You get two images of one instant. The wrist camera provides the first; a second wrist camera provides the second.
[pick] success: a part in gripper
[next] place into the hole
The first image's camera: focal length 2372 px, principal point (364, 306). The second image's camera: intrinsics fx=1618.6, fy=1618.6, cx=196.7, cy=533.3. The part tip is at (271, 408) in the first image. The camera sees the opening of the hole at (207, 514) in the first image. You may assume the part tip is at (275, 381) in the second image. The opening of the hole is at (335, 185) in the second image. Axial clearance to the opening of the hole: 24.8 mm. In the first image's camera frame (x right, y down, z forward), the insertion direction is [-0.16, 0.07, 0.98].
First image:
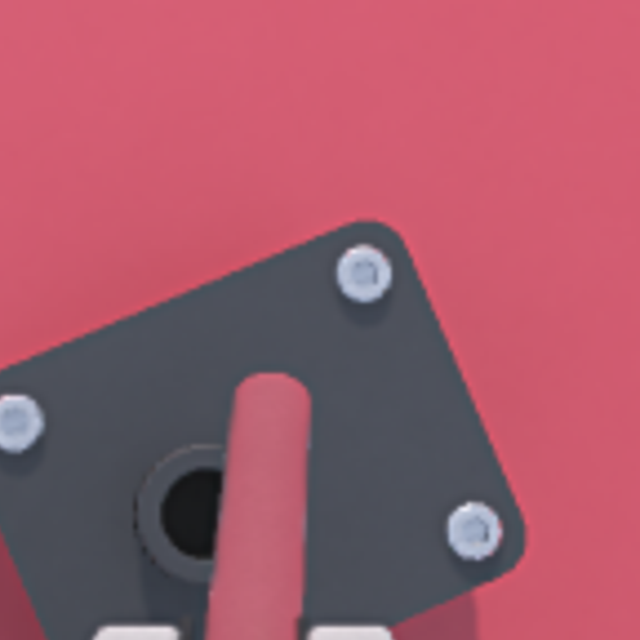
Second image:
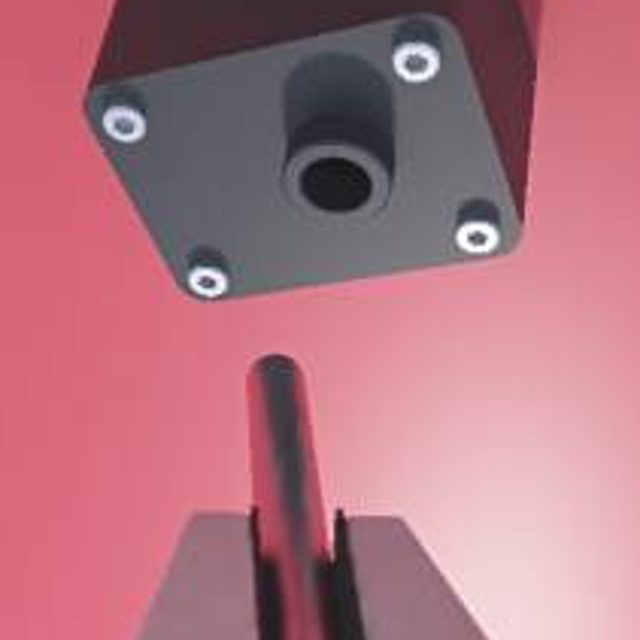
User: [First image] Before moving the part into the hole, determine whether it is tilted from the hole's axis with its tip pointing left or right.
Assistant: right

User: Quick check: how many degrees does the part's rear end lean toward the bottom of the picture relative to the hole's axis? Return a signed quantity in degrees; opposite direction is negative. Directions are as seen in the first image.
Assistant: +29

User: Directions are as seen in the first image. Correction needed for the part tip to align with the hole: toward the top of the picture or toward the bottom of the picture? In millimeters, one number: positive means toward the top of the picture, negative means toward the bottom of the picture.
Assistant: -10

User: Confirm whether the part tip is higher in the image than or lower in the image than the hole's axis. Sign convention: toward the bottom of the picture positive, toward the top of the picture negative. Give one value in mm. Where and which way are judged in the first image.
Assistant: -10
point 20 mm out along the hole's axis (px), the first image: (227, 517)
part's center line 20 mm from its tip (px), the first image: (262, 520)
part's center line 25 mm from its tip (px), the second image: (283, 465)
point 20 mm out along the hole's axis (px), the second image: (314, 302)
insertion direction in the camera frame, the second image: [0.17, -0.81, 0.57]
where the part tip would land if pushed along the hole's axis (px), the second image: (303, 238)
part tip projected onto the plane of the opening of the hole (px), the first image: (241, 416)

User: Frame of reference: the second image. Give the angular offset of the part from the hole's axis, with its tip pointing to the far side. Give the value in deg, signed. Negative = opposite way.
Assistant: +29

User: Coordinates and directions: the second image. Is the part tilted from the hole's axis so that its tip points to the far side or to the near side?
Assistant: far side
